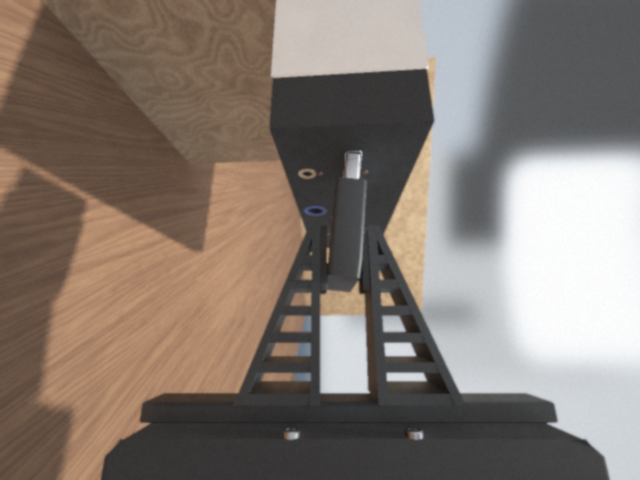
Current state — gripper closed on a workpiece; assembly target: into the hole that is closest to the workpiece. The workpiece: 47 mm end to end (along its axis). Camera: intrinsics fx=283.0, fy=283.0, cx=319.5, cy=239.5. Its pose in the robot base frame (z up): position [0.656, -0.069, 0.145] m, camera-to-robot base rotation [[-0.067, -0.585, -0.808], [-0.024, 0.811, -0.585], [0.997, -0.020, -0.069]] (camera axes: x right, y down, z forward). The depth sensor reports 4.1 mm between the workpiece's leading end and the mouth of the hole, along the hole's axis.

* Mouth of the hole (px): [352, 172]
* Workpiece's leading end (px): [349, 175]
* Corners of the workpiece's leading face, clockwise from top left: [346, 152], [360, 153], [351, 192], [340, 191]
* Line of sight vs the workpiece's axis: 57°
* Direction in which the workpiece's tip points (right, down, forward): [0.10, -0.94, 0.33]
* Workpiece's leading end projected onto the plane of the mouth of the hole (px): [349, 166]

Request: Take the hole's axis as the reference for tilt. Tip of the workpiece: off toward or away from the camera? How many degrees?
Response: Away, 2°

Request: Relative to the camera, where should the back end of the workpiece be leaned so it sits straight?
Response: Away from the camera

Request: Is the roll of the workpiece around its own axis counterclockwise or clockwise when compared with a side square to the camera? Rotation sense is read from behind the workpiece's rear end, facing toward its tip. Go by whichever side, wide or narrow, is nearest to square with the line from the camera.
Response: Clockwise

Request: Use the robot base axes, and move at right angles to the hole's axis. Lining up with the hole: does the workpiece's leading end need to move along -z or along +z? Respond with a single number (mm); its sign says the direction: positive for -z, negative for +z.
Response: -1

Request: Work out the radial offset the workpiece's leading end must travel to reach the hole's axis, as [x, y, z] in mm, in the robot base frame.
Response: [-4.5, -1.5, 1.5]

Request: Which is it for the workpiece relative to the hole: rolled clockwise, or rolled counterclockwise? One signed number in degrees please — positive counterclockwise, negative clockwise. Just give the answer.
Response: -4

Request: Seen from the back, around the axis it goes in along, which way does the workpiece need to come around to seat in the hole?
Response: Counterclockwise

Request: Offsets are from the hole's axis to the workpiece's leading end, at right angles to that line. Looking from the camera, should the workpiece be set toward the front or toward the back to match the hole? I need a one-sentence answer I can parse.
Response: It should be set toward the back.

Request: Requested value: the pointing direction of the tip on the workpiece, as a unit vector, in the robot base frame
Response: [0.28, -0.96, 0.10]

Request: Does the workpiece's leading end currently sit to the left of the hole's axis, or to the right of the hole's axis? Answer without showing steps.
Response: Left

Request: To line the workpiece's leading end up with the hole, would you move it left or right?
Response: Right

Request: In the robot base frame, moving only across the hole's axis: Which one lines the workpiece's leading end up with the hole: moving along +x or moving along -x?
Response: -x
